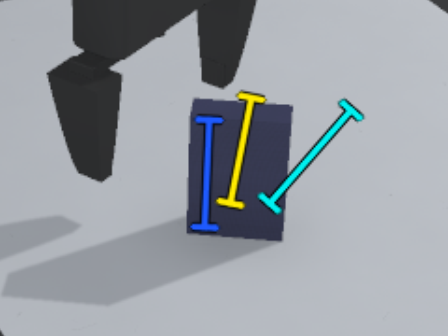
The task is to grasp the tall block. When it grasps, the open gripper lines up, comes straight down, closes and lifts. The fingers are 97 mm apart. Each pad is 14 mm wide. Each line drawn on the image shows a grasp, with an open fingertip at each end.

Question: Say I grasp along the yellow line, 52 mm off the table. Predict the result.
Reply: It's held firmly, and lifts cleanly.
